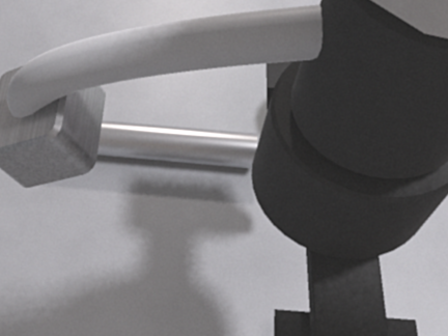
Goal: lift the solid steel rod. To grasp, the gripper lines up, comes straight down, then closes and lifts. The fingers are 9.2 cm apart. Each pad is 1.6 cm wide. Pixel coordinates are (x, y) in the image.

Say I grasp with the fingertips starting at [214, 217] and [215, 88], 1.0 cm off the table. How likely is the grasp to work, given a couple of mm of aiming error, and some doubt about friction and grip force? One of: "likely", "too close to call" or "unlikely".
too close to call
